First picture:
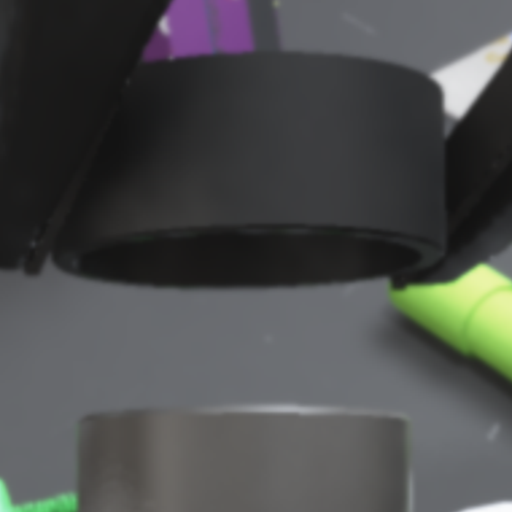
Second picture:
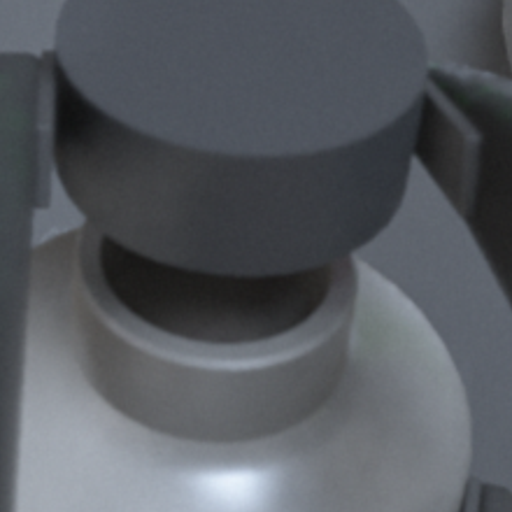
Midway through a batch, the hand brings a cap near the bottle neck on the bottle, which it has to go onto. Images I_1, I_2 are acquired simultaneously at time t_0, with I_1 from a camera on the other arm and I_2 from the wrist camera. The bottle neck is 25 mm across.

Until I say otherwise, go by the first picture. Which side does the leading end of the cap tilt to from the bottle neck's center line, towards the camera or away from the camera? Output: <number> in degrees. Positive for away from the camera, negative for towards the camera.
0
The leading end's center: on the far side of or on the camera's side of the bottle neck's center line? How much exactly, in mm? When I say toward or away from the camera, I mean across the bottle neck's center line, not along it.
0 mm
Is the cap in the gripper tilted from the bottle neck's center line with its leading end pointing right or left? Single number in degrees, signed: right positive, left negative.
0
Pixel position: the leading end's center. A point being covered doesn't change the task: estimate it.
(245, 262)
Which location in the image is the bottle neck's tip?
(242, 417)
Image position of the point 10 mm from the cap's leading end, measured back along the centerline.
(245, 130)
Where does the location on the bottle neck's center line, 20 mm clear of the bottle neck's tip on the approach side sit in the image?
(243, 151)
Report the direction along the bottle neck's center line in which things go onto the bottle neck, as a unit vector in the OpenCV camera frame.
[0.00, 1.00, 0.01]
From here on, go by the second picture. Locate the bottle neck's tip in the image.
(216, 257)
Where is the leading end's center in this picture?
(229, 154)
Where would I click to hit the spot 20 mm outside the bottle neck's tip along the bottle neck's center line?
(234, 74)
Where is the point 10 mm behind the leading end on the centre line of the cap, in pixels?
(238, 57)
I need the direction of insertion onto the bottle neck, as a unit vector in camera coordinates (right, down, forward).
[-0.03, 0.83, 0.55]
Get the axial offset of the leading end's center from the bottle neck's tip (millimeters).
12
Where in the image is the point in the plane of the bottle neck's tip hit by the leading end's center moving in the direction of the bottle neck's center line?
(218, 257)
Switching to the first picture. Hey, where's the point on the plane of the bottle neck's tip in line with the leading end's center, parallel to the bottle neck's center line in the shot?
(245, 417)
